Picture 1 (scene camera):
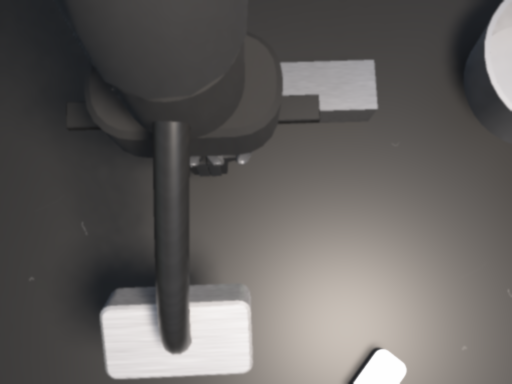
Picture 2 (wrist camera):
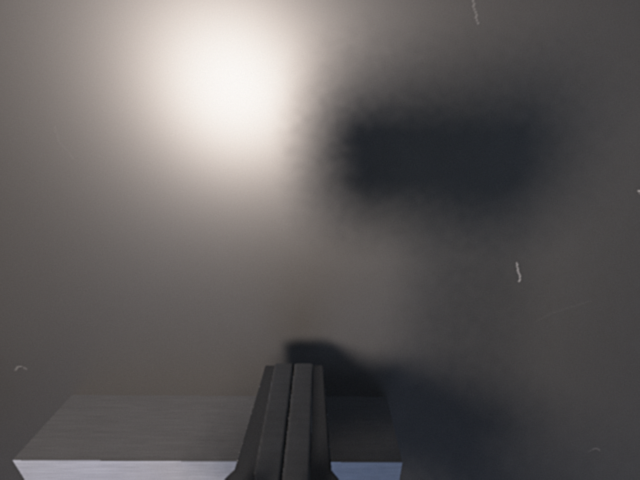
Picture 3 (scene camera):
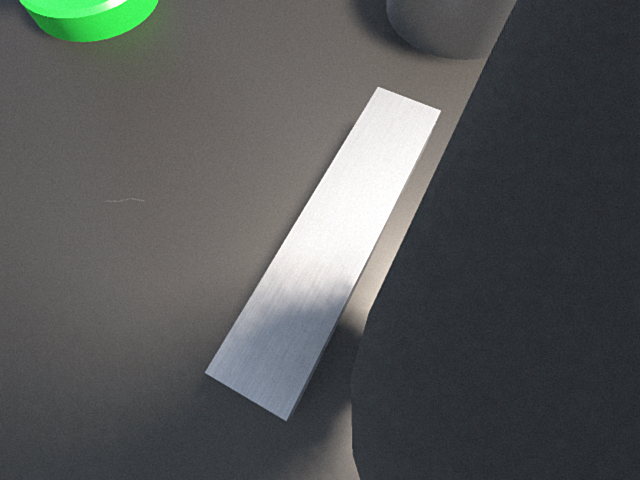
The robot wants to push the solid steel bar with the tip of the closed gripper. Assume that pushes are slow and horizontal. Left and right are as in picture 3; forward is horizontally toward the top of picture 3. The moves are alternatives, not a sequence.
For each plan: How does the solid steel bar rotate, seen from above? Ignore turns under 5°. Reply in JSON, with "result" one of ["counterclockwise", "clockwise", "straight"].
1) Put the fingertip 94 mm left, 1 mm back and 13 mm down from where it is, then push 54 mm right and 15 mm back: {"result": "counterclockwise"}
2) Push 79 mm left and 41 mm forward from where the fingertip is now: {"result": "clockwise"}
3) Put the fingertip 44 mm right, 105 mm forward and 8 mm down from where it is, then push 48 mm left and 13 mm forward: {"result": "counterclockwise"}
